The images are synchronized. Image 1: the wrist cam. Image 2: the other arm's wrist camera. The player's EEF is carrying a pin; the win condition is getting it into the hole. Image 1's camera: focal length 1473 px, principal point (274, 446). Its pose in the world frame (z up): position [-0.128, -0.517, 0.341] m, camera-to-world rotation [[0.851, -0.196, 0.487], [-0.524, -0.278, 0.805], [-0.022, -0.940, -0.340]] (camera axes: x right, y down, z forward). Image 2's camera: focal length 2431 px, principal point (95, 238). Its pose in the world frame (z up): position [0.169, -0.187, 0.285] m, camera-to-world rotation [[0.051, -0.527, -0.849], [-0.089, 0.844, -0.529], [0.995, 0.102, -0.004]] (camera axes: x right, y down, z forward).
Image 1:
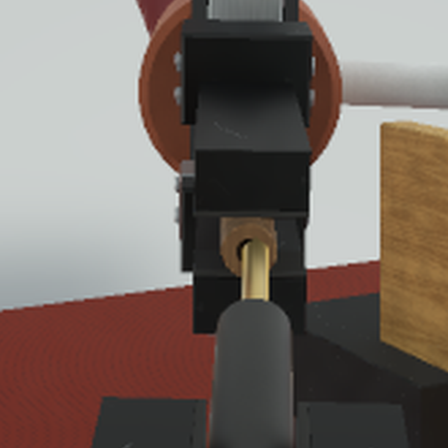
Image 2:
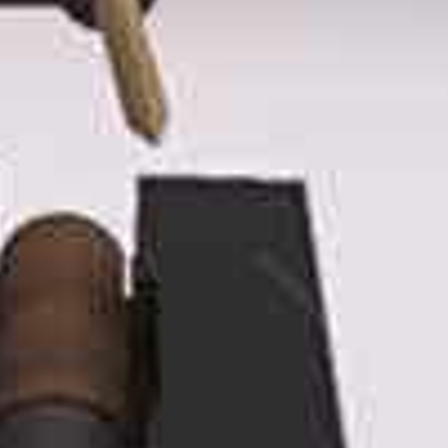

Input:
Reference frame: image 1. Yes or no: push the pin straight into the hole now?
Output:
No. Swing the pin's back end 6° toward the top of the picture, pivoting on its tip. Shift the pin 0.0009 m left and 0.0076 m toward the bottom of the picture. Then slide it straight in.
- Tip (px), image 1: (256, 239)
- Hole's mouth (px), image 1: (249, 251)
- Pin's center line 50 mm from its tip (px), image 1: (253, 364)
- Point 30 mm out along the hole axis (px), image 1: (252, 298)
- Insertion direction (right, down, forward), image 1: [-0.03, -0.38, 0.92]
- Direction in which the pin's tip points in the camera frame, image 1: [0.00, -0.48, 0.88]
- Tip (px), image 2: (156, 147)
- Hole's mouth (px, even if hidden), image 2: (61, 267)
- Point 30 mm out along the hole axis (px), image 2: (68, 102)
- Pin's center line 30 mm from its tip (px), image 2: (118, 16)
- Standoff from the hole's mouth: 0.0204 m
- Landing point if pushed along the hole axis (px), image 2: (160, 263)
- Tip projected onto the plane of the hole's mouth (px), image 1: (253, 211)
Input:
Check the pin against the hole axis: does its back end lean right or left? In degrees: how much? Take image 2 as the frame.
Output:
Left, 6°
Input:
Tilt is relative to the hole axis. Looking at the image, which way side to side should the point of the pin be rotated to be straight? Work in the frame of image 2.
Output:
Left
